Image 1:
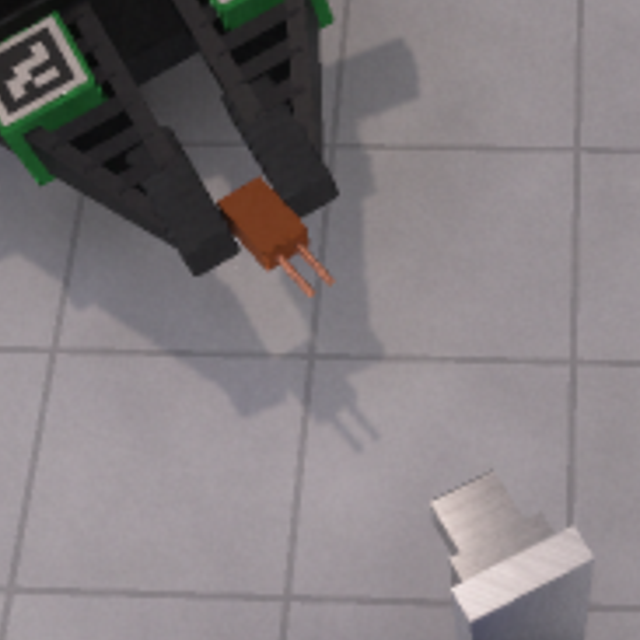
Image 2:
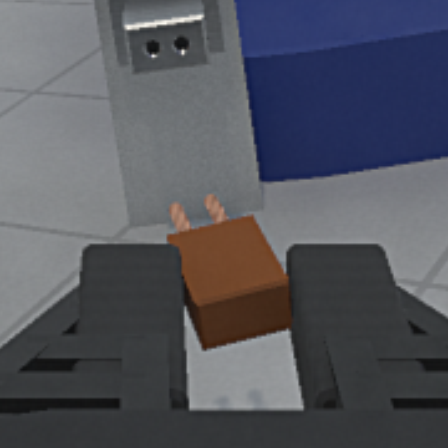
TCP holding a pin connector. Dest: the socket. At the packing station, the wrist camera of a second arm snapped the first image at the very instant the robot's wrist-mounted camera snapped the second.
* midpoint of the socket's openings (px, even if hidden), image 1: [461, 494]
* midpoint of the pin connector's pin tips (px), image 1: [321, 288]
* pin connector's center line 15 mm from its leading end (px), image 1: [264, 224]
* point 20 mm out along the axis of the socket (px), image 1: [395, 384]
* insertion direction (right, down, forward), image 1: [0.47, 0.80, -0.37]
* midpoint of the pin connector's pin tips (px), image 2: [193, 205]
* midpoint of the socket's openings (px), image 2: [167, 46]
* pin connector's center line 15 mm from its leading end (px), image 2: [228, 278]
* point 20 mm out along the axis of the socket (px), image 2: [170, 107]
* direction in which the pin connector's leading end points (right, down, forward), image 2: [-0.17, -0.18, 0.97]
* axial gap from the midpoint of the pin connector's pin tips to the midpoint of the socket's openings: 41 mm
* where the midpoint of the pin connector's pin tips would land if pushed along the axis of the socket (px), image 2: [182, 58]
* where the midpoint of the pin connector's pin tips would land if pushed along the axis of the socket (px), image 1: [452, 505]
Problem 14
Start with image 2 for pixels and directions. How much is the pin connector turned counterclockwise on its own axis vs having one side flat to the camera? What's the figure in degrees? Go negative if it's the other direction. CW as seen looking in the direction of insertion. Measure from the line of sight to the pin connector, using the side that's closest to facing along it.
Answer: -14
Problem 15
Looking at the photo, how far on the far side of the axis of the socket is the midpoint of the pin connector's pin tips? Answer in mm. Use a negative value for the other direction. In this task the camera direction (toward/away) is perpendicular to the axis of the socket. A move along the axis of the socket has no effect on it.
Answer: 2
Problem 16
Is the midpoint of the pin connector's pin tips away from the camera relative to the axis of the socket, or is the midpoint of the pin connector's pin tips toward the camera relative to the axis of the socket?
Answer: away
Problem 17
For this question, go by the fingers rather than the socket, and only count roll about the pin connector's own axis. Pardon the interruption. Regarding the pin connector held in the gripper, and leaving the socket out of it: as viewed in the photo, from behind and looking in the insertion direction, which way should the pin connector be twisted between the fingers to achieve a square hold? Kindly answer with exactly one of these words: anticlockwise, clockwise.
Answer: clockwise
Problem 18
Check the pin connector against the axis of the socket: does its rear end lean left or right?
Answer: right
